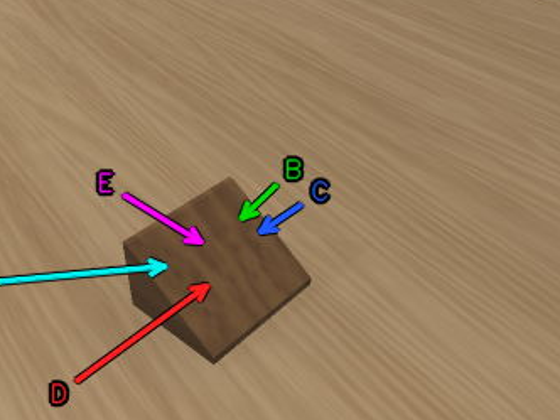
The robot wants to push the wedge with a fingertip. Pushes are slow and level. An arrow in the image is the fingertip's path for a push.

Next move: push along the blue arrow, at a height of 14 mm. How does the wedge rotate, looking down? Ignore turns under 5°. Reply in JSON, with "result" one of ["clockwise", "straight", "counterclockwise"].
{"result": "straight"}
